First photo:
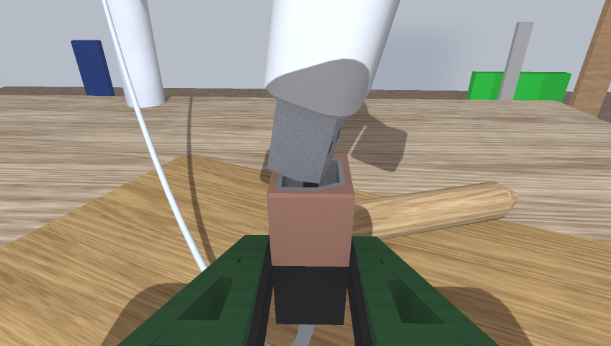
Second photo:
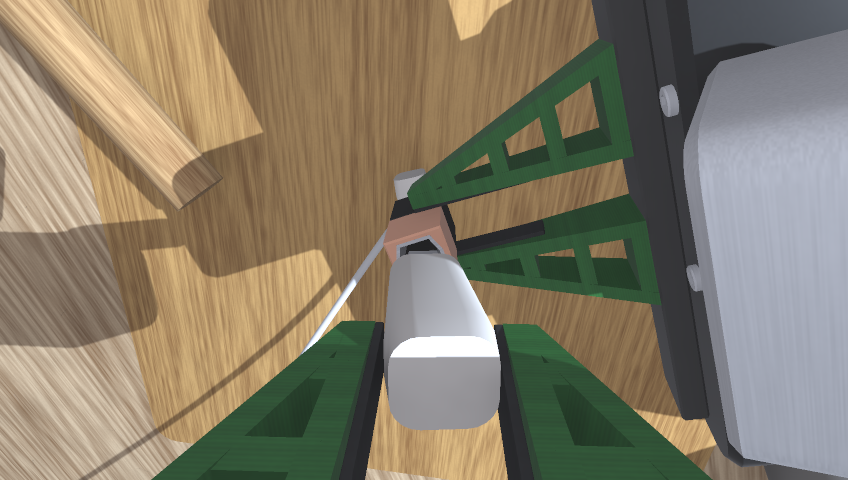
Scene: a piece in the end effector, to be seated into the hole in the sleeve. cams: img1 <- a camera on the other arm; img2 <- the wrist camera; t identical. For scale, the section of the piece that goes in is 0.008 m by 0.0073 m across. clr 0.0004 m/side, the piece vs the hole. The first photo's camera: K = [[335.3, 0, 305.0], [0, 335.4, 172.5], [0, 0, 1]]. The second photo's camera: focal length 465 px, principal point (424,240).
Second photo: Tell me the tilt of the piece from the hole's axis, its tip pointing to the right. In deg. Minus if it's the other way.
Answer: -4

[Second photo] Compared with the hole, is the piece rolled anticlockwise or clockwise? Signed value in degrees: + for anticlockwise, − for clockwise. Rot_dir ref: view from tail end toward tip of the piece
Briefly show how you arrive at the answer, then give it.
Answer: Across its tip, its midline runs from (403,268) to (442,267)
Matched to the hole, that would run from (404,274) to (441,261)
So it's rolled about 20° clockwise
Answer: -20

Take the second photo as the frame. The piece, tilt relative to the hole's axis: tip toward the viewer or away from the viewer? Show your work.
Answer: Tip at (423,268)
30 mm back along its center line: (432,320)
If it were straight, that would be at (414,362)
The difference has a component of 40.1 px toward the viewer
At about 5.78 px/mm, that's 40.1 / 5.78 = 6.9 mm
Its tail end leans asin(6.9 / 30) = 13° that way, so its tip points away from the viewer
Answer: Away

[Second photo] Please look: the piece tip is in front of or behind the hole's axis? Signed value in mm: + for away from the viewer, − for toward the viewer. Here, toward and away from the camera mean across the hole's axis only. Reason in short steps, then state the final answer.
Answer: The second photo: tip at (423,268), hole at (420,260)
The first photo: tip at (301,164), hole at (310,171)
Let g be the gap along the axis, d the offset away from the second photo's camera, and s the offset to the right in the second photo
s ≈ 0.6 mm
In the second photo it looks 1.6 mm out along the axis: 0.44 g + 0.9 d - 0.01 s = 1.6
In the first photo it looks 1.0 mm out along the axis: 0.86 g + 0.21 d - 0.47 s = 1.0
Solving: g = 1.2 mm, d = 1.2 mm
Answer: +1.2

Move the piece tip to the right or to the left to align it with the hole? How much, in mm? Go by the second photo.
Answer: Left, 0.6 mm

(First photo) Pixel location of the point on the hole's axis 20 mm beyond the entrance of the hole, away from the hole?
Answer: (312,22)

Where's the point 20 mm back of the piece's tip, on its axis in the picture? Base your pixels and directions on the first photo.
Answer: (334,20)

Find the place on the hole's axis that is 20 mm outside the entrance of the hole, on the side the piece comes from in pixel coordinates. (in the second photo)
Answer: (415,313)

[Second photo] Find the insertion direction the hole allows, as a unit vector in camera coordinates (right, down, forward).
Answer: [0.04, -0.40, 0.91]

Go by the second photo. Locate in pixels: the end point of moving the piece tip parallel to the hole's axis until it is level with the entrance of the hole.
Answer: (423,265)

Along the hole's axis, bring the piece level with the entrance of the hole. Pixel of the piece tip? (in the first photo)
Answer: (301,171)
